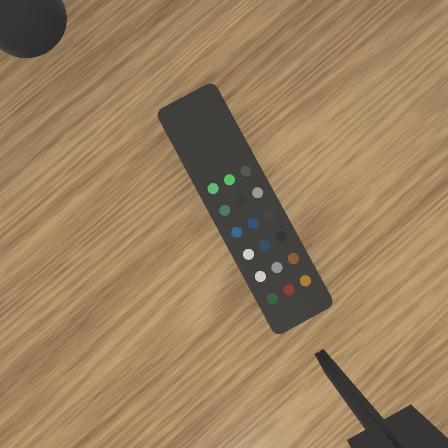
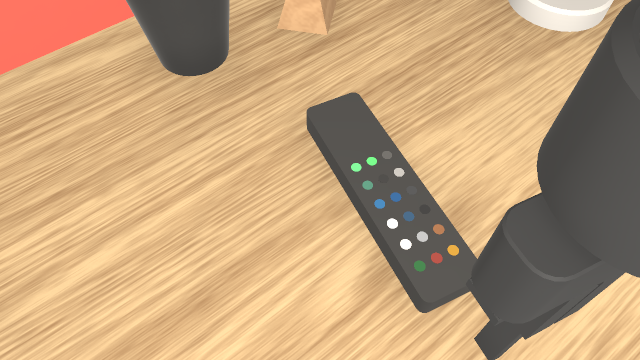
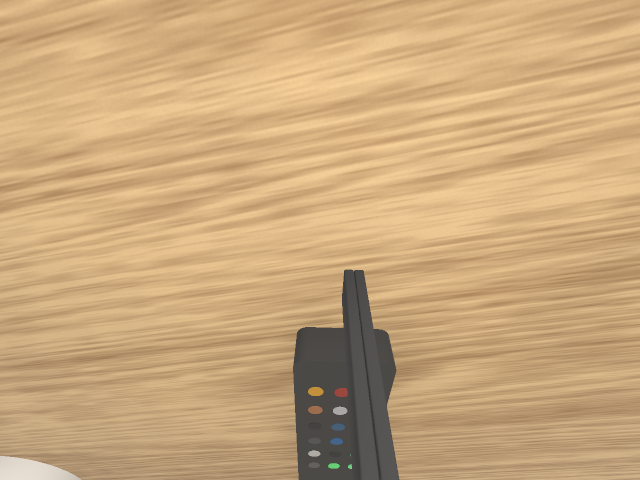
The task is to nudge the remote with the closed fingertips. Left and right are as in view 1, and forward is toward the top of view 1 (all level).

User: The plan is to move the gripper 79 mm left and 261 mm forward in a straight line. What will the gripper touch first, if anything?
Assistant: The remote
